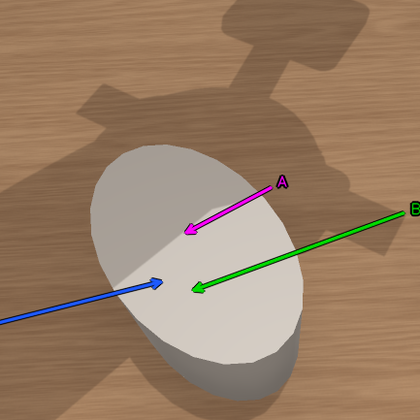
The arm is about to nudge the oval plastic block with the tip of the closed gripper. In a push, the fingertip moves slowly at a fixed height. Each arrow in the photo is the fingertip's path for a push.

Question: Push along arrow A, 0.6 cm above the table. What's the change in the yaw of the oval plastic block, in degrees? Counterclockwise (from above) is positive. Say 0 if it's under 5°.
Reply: 27
